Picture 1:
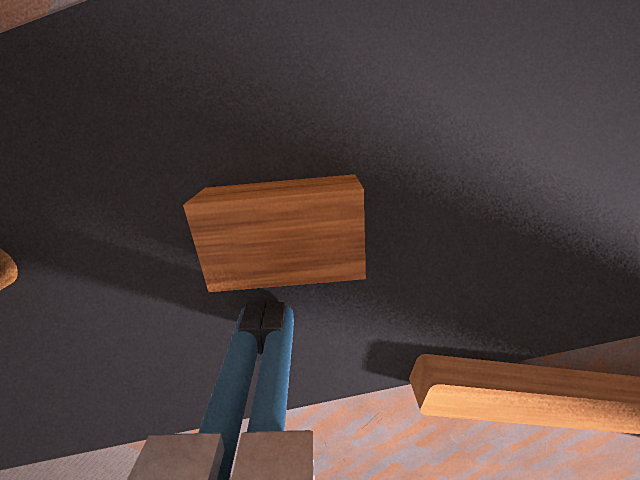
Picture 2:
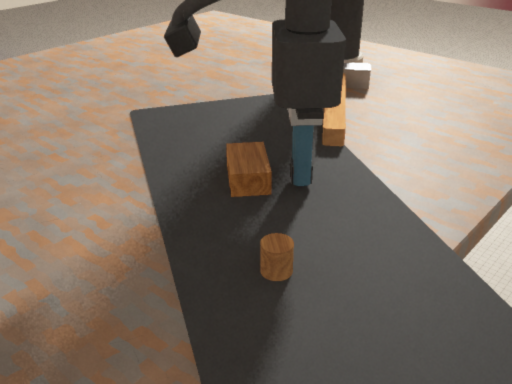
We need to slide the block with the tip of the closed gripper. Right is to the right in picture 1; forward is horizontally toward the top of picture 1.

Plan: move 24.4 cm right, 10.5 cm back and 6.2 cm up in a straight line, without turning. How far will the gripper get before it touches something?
All the way
